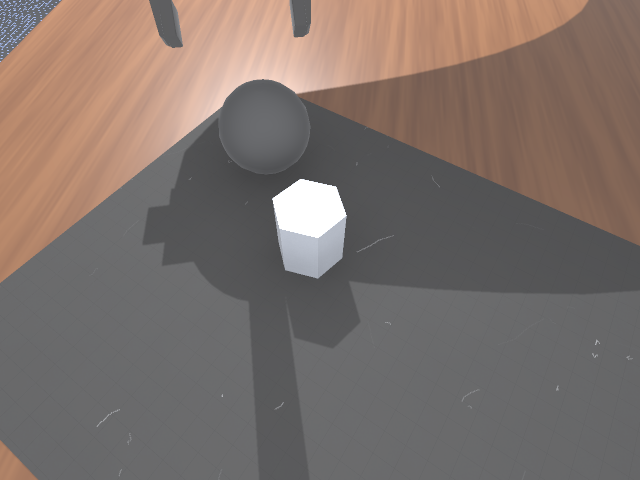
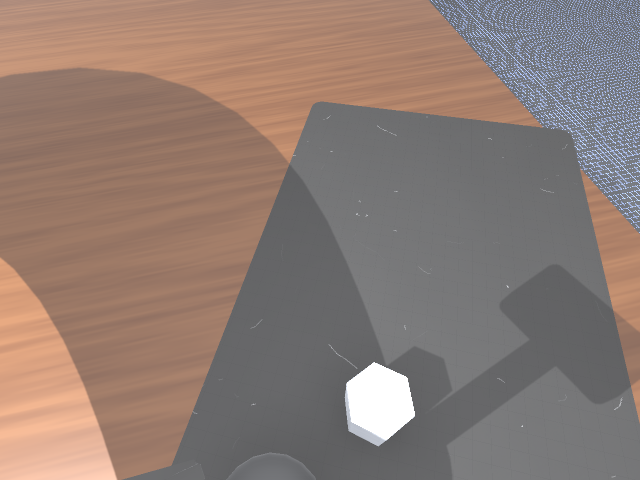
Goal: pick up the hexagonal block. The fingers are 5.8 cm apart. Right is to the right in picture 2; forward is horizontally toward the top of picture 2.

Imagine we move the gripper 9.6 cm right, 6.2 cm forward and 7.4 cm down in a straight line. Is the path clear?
No
